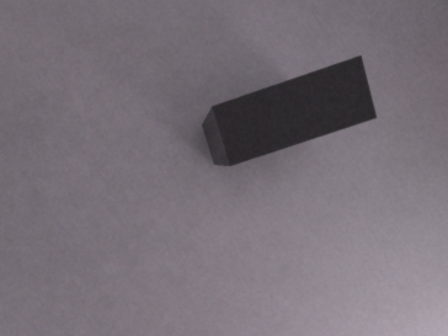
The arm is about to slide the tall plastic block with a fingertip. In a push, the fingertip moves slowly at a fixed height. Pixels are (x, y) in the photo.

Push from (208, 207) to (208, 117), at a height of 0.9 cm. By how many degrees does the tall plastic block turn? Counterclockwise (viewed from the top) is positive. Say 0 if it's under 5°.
-41
